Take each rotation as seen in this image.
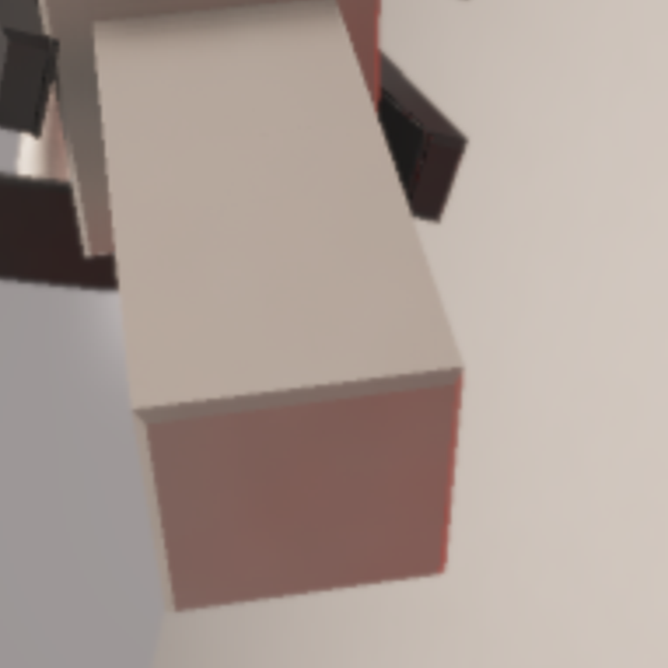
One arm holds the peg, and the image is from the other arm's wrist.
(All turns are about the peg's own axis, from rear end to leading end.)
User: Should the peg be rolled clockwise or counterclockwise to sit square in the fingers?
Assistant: Clockwise
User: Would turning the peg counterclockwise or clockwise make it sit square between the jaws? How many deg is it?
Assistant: Clockwise, 22°
